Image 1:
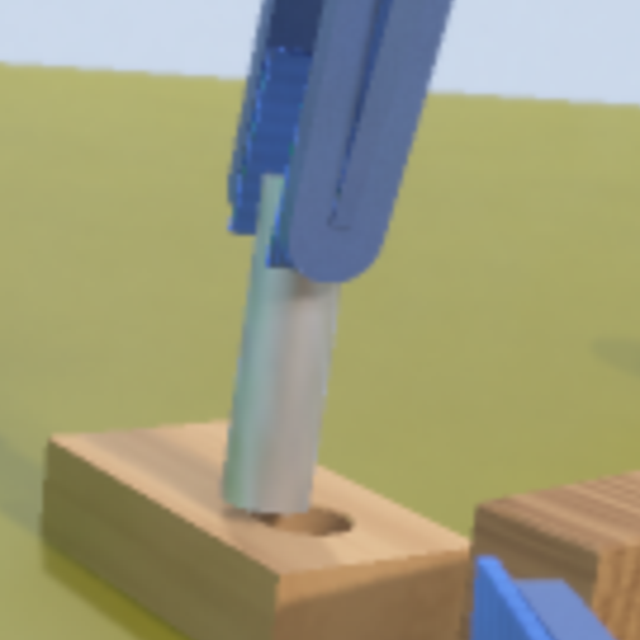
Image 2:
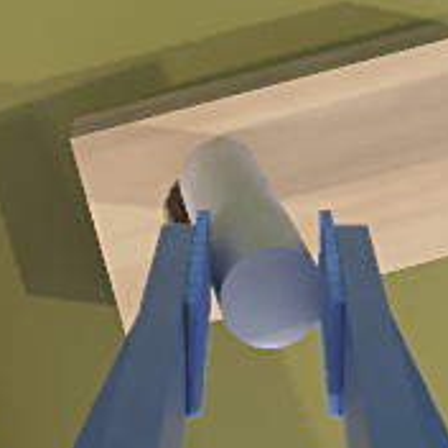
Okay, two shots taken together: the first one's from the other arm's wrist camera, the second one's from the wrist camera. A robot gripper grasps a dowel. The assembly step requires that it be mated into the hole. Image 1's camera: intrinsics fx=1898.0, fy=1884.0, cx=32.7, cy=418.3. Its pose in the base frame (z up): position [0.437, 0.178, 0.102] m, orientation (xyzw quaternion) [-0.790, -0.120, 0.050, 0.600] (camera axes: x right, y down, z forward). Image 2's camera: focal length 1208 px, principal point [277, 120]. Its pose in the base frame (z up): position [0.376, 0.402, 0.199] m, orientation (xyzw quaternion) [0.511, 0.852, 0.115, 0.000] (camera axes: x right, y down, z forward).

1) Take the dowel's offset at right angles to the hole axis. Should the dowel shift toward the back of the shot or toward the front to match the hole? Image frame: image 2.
Toward the back

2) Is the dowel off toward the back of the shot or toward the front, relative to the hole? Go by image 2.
Toward the front

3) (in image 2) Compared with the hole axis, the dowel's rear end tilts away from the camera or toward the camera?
Away

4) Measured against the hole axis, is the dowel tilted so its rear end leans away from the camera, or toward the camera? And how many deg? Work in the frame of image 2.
4 deg away

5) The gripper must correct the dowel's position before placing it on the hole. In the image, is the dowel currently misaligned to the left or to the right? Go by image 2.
To the right

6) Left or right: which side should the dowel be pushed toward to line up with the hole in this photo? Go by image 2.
left

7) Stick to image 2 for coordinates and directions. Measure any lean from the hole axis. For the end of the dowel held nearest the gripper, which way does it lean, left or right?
right

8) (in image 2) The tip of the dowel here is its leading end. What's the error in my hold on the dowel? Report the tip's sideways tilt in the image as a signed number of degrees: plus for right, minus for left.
-3°
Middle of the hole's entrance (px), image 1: [304, 518]
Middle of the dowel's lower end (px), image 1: [264, 501]
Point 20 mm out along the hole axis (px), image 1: [319, 383]
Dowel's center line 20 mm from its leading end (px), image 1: [283, 364]
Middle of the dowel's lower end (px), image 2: [220, 178]
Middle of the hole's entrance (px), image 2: [210, 211]
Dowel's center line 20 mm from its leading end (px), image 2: [240, 222]
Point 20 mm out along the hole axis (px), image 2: [219, 250]
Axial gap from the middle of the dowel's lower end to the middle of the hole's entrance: 2.0 mm
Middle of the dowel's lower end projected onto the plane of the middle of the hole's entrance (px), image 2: [219, 175]
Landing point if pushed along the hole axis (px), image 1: [262, 515]
